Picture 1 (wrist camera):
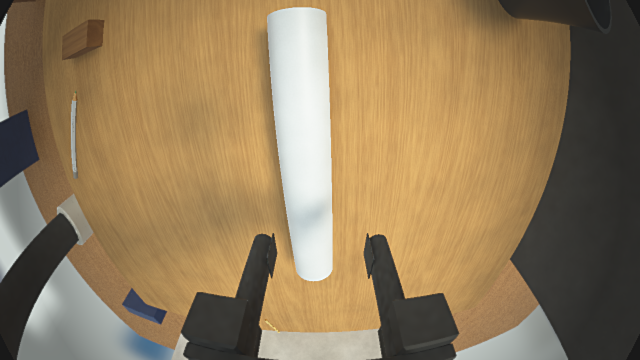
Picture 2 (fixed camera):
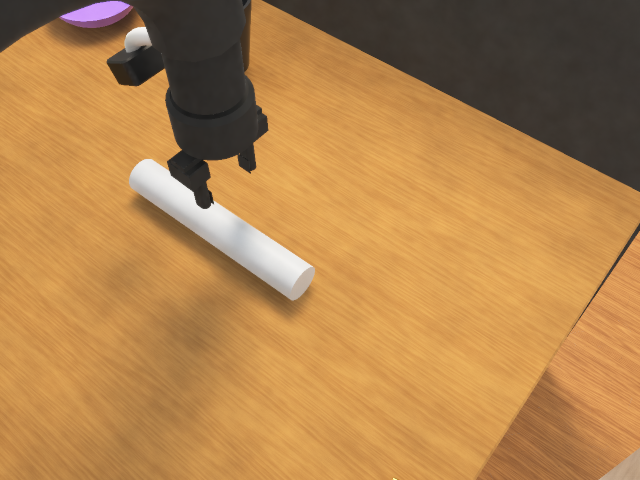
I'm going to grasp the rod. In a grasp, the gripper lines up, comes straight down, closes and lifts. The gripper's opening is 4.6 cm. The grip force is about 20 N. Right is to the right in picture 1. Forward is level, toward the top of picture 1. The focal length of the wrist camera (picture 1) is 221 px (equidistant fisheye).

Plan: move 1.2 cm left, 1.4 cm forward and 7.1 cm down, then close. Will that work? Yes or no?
Yes

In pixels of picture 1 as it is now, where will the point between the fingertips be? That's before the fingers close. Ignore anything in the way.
[304, 162]
